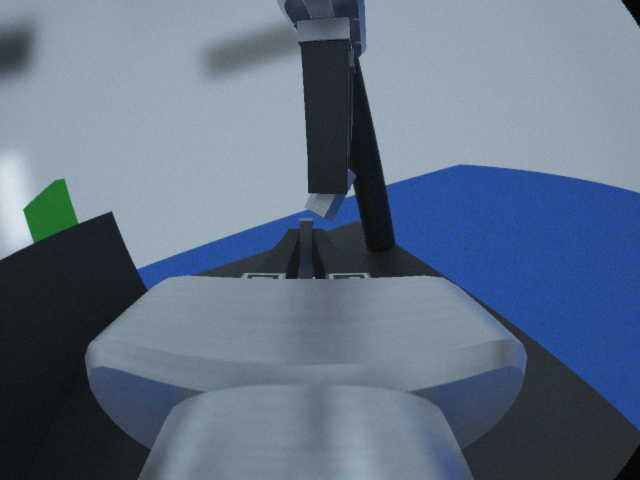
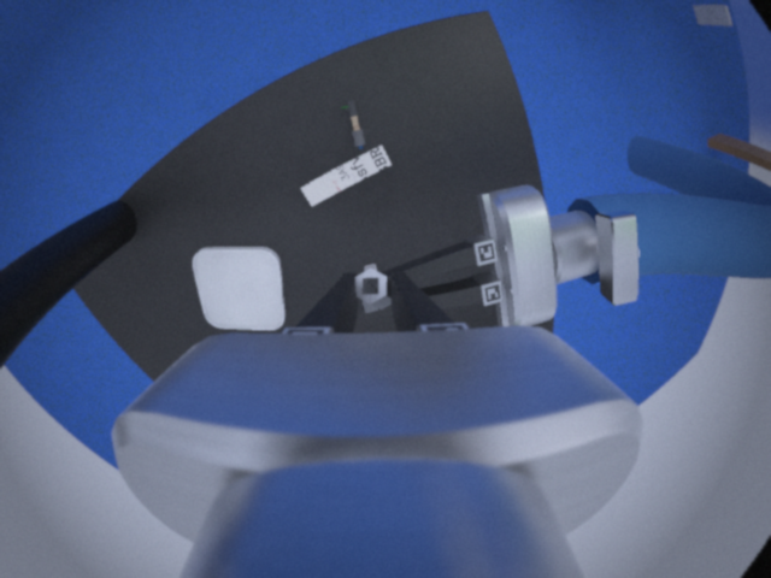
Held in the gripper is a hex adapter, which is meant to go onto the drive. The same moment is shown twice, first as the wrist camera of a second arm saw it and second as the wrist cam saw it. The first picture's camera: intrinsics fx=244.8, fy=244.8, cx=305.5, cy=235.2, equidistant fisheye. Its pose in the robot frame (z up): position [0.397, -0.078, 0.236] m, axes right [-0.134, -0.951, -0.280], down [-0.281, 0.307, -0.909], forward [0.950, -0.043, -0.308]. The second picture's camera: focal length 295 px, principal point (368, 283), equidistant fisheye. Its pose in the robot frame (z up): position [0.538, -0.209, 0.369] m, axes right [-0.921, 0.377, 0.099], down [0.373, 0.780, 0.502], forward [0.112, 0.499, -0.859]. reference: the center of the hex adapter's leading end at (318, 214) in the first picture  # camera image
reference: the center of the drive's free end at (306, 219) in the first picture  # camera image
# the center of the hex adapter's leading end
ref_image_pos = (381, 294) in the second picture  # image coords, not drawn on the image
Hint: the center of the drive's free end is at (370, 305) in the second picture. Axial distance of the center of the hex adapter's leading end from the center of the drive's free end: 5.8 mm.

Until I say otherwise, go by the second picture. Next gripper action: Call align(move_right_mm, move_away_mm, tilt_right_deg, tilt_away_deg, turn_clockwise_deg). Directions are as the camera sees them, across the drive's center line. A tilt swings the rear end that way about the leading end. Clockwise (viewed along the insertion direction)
align(-8.4, 10.2, 11, 26, -13)
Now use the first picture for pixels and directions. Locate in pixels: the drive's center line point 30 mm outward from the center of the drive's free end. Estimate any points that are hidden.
(306, 177)
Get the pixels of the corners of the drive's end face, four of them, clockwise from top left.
(299, 217), (312, 217), (312, 220), (299, 220)
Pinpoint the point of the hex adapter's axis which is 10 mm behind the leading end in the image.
(324, 201)
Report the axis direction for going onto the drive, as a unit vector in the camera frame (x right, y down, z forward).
[0.00, 0.96, 0.28]
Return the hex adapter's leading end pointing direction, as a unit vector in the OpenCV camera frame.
[-0.46, 0.87, 0.15]
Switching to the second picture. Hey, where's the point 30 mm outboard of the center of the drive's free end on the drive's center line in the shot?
(370, 321)
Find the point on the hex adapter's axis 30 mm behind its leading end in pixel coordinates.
(372, 287)
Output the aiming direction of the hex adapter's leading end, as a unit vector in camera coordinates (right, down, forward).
[0.23, 0.17, 0.96]
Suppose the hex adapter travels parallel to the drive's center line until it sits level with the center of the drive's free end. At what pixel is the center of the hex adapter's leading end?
(381, 292)
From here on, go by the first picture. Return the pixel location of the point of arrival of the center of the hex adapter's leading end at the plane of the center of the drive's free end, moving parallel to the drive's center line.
(317, 222)
